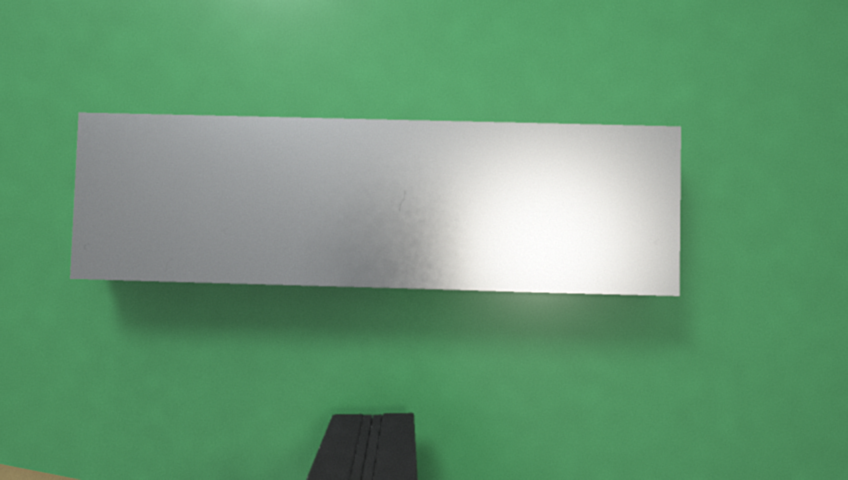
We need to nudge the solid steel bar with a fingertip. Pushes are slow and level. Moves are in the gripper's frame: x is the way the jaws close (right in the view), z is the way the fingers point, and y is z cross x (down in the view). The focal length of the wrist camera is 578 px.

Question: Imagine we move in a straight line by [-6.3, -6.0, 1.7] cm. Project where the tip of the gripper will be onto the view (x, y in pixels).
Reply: [134, 219]

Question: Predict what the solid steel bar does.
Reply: It slides, and turns clockwise by about 15° (seen from above).

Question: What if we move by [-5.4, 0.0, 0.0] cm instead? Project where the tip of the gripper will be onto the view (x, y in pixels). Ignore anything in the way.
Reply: [169, 453]

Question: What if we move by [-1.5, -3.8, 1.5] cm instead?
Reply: [319, 293]
